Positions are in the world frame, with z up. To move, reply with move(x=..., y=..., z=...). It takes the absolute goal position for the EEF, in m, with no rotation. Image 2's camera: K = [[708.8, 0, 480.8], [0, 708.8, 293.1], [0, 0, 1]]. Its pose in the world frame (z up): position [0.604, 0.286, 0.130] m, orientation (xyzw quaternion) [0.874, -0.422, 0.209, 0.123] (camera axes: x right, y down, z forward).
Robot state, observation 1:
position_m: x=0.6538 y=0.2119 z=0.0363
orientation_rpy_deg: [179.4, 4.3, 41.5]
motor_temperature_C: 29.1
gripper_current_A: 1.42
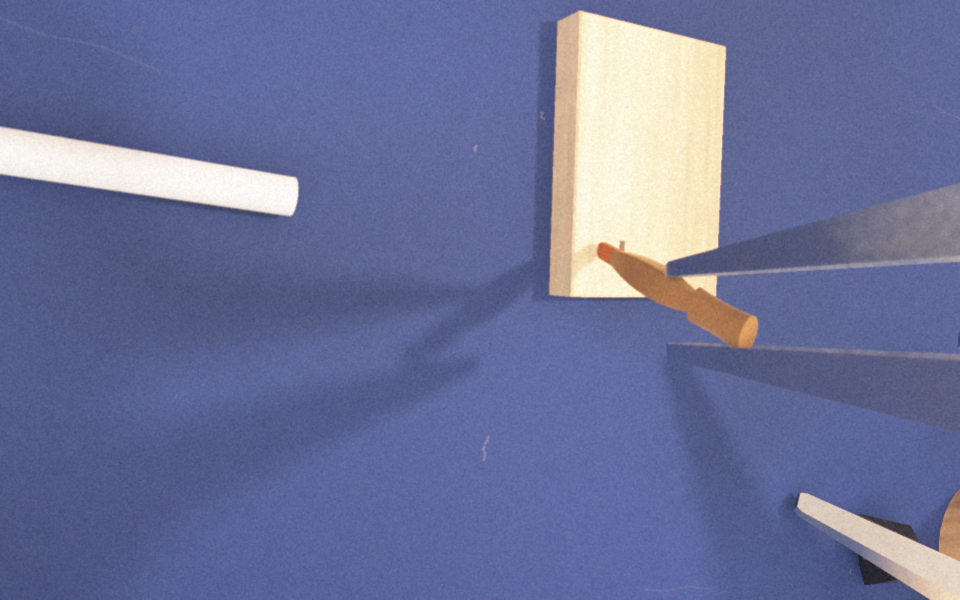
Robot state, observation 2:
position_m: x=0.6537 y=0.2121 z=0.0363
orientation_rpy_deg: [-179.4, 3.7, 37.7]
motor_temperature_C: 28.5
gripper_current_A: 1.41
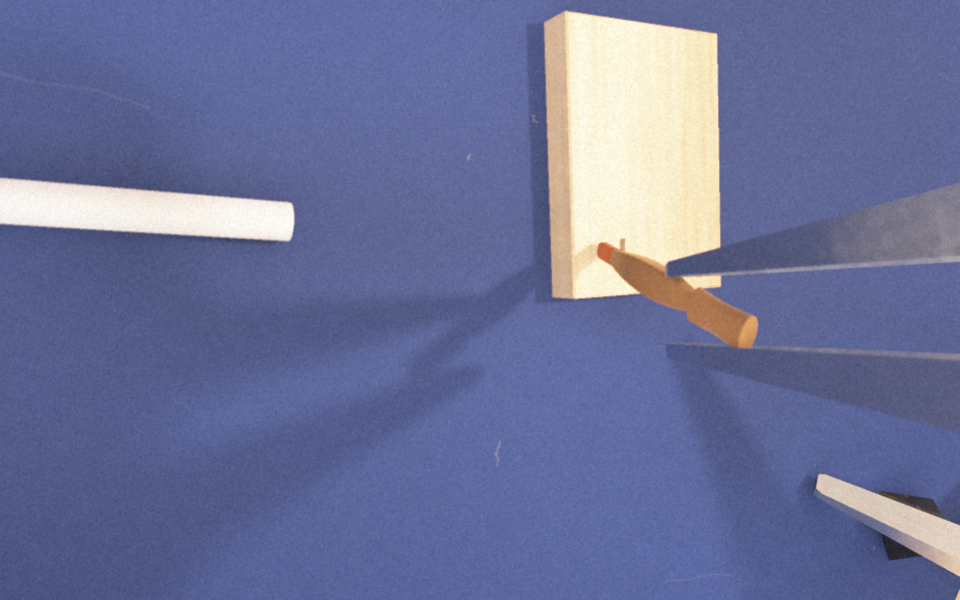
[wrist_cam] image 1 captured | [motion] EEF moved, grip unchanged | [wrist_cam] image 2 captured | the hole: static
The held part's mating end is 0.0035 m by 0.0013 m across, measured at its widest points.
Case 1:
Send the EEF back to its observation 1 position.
move(x=0.6538, y=0.2119, z=0.0363)
